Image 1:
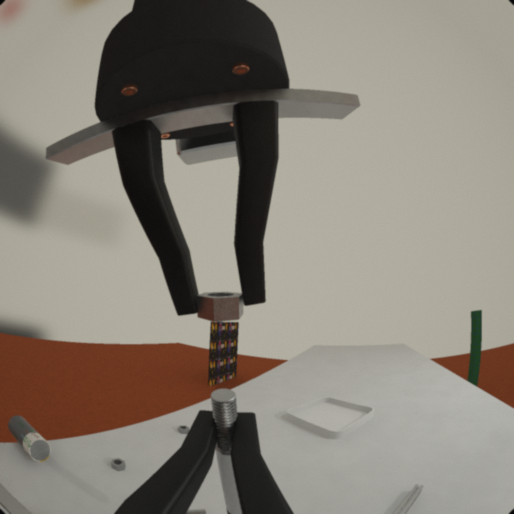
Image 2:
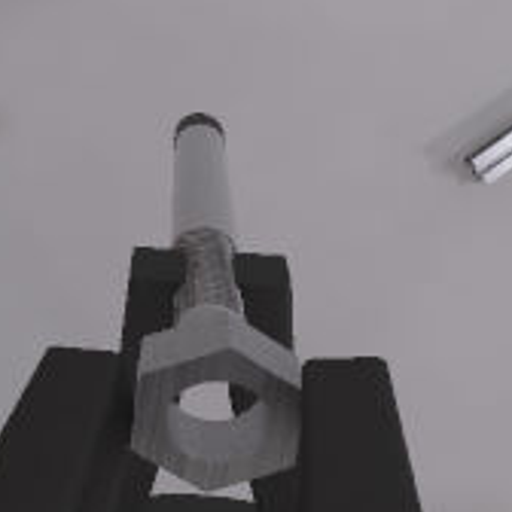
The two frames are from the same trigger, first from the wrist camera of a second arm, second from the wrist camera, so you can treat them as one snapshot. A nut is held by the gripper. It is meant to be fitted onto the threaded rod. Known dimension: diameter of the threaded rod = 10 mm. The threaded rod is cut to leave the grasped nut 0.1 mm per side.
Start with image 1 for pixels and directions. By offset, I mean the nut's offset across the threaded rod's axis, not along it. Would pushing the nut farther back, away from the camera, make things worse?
Yes

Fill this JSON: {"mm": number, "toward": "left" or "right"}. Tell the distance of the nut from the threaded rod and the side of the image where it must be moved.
{"mm": 0.7, "toward": "left"}
